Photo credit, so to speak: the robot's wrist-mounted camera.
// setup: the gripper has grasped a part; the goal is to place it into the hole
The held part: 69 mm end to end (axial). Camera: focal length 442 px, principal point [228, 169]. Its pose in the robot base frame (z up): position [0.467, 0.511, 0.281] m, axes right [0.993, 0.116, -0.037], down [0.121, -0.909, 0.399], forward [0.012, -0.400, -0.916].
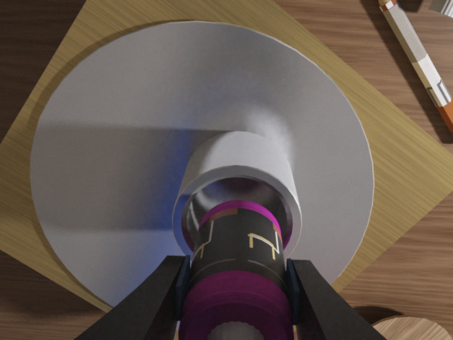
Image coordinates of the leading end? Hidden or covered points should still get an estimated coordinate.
[239, 234]
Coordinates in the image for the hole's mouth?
[236, 225]
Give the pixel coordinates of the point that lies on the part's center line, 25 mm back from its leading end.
[237, 273]
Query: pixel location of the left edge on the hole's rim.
[186, 223]
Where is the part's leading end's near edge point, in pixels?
[240, 202]
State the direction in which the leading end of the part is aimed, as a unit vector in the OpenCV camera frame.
[0.04, -0.40, 0.92]
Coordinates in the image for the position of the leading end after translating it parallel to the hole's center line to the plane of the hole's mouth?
[239, 232]
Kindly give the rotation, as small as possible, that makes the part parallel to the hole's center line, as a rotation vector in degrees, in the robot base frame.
[0, 0, 0]
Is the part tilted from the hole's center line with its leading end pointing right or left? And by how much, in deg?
0 degrees
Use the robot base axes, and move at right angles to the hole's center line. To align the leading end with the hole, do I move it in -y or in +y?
+y
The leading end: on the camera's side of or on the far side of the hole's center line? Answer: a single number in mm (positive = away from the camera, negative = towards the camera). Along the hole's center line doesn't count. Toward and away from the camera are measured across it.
3.2
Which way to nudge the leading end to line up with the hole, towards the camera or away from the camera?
towards
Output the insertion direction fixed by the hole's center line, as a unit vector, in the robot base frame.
[0.00, 0.00, -1.00]
